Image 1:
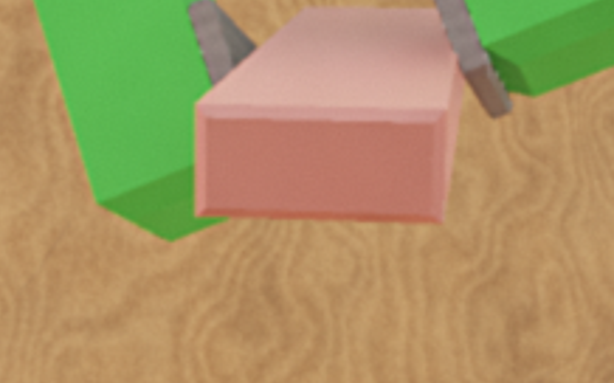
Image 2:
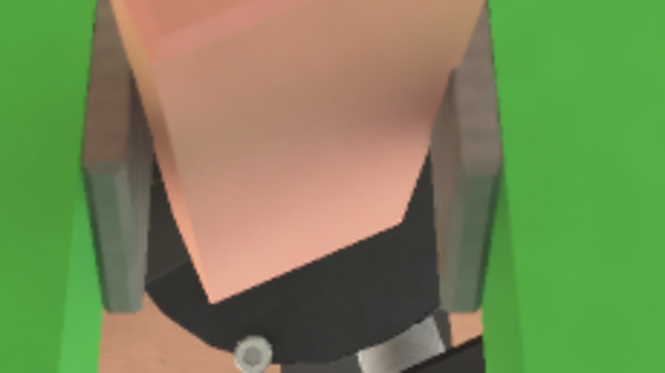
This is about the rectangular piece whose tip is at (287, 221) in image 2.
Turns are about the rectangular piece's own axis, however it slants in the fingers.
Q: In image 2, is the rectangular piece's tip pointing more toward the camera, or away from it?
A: away

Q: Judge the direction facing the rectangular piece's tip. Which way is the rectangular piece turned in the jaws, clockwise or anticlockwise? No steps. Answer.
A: clockwise

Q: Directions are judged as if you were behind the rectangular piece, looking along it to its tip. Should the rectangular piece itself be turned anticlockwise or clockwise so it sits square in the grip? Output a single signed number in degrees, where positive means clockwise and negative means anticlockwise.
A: +24
